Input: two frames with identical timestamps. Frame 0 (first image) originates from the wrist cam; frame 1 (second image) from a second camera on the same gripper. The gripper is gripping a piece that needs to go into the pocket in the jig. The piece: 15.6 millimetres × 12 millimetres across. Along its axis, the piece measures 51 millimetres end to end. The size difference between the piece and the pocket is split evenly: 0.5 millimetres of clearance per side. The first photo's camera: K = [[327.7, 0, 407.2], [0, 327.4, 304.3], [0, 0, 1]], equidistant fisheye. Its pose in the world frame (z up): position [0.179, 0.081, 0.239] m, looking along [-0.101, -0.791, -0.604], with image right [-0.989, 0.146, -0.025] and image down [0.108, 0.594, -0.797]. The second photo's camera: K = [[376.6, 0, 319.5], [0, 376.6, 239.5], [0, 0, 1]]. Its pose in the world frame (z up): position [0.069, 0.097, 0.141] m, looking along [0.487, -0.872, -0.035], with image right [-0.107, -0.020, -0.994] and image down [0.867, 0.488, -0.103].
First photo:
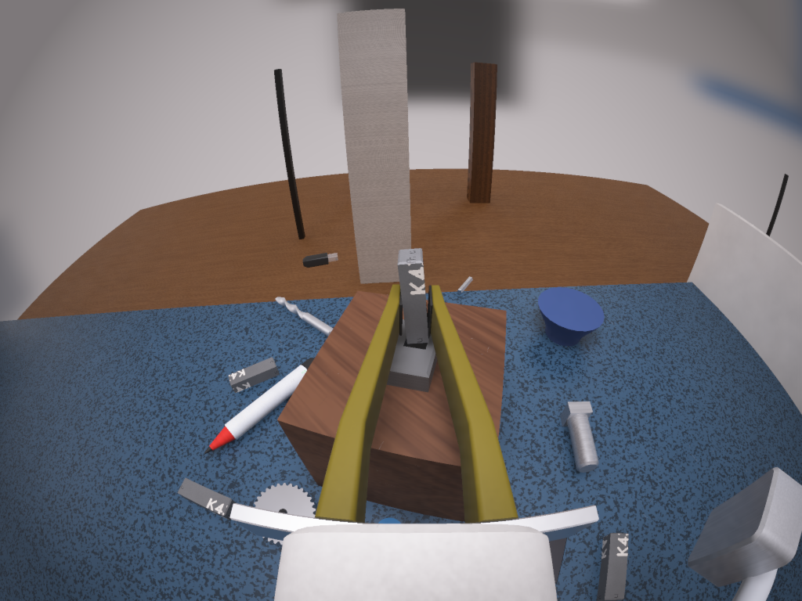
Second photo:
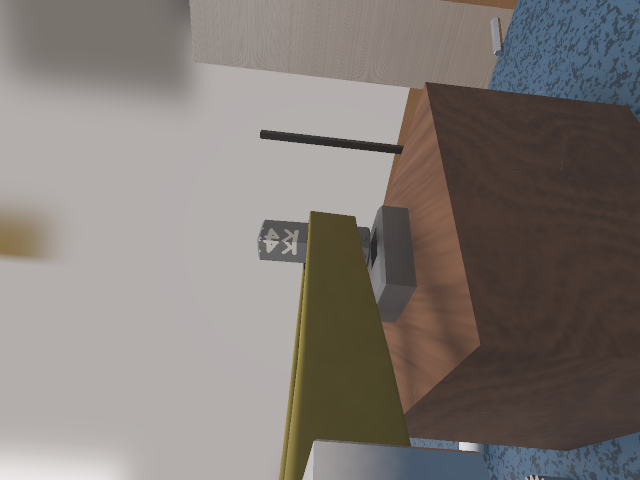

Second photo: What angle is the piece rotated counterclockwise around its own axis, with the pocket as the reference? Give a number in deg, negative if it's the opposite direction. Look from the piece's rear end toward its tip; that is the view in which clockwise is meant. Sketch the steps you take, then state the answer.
Across its tip, its midline runs from (367, 255) to (370, 239)
Matched to the pocket, that would run from (367, 253) to (370, 240)
So it's rolled about 14° counterclockwise
Answer: 14

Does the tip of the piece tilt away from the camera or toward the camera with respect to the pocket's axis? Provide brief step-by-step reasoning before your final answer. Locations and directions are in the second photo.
If it were straight, the piece would be seen about 80° from end-on
It's seen about 85° from end-on
Its rear end leans 85 - 80 = 5° away from the camera, so its tip points toward the camera
Answer: toward

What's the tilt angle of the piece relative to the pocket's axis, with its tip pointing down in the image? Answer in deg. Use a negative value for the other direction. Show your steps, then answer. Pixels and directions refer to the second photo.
Tip at (369, 247)
50 mm back along its center line: (263, 239)
If it were straight, that would be at (262, 236)
The difference has a component of 2.8 px down in the image
At about 2.13 px/mm, that's 2.8 / 2.13 = 1.3 mm
Its rear end leans asin(1.3 / 50) = 1° that way, so its tip points up in the image
Answer: -1
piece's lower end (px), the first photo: (418, 335)
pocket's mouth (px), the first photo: (417, 338)
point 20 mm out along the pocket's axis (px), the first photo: (417, 311)
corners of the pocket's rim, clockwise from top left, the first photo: (410, 327), (431, 330), (425, 349), (403, 346)
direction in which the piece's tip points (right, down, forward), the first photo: [0.09, 0.82, 0.57]
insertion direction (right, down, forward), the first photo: [0.03, 0.80, 0.60]
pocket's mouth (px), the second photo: (373, 248)
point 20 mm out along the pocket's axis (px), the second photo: (331, 243)
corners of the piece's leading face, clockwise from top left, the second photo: (370, 230), (370, 248), (368, 265), (367, 246)
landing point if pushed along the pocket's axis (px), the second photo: (373, 248)
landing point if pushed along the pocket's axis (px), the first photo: (418, 338)

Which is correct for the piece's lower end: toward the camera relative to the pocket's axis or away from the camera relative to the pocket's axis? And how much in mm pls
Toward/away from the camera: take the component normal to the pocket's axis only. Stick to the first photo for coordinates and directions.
toward, 0.1 mm
